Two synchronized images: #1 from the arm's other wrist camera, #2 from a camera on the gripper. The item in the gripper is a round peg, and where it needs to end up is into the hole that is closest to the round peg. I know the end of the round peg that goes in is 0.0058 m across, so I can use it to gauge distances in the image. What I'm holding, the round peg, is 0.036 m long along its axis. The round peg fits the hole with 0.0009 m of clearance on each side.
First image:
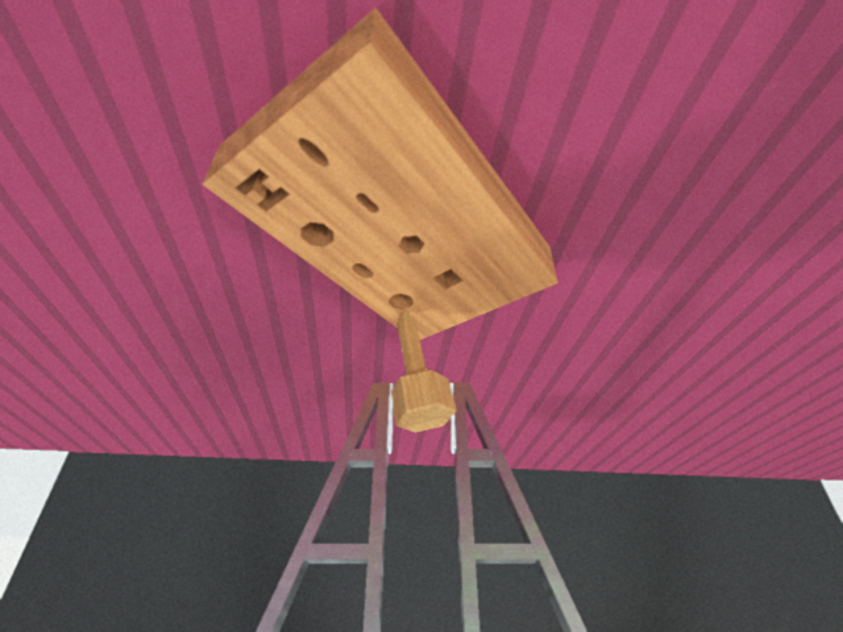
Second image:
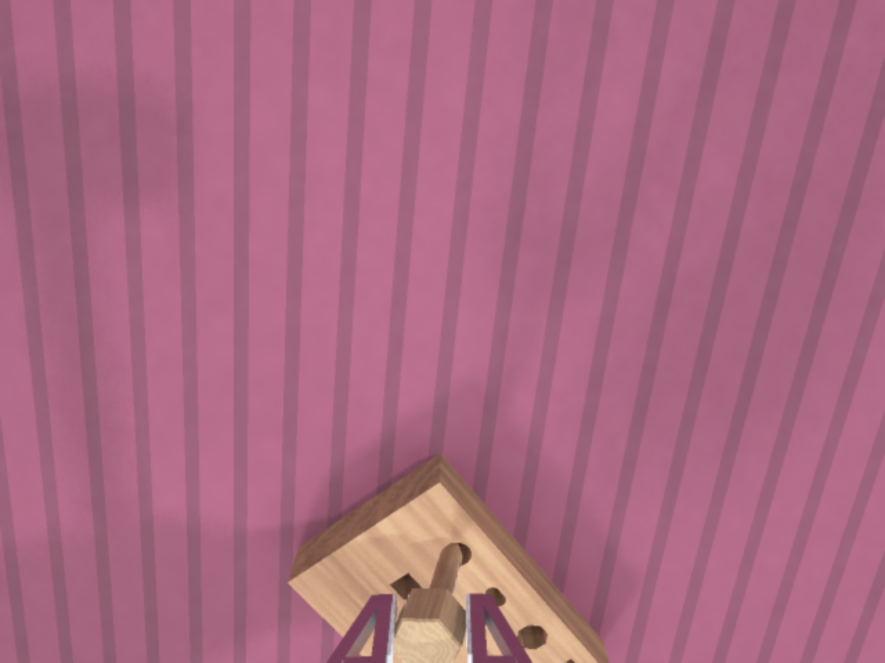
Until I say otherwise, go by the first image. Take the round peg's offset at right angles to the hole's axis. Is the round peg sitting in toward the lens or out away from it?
out
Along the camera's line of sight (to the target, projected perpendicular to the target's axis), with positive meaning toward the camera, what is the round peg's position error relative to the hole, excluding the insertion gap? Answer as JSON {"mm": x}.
{"mm": -3.6}
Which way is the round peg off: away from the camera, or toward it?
away
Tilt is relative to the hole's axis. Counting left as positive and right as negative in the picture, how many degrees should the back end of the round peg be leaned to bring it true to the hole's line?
11°
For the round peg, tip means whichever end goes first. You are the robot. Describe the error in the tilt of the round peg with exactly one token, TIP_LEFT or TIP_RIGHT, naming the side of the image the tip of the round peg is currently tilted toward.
TIP_LEFT
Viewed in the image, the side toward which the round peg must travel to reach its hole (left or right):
Left
